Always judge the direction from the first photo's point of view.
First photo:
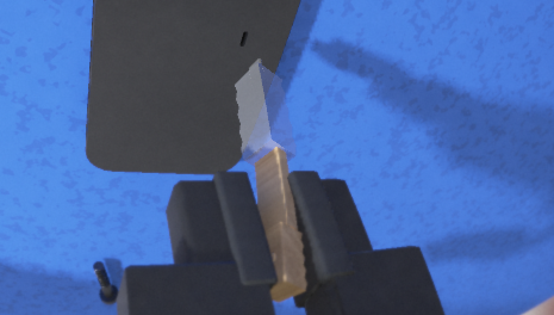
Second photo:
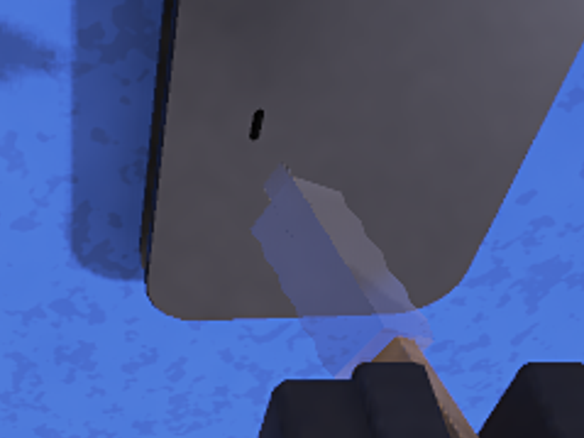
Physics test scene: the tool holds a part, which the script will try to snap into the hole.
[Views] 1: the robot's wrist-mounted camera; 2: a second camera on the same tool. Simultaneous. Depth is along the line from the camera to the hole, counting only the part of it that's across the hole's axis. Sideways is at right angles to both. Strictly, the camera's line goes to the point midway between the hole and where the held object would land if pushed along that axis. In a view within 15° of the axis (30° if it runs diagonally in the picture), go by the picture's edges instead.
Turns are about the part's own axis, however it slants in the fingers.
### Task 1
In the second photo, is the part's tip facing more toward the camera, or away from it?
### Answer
Away
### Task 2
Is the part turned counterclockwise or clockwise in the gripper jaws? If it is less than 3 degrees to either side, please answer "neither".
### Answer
Clockwise
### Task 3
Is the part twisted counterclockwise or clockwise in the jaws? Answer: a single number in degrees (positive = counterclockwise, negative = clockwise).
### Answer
-26
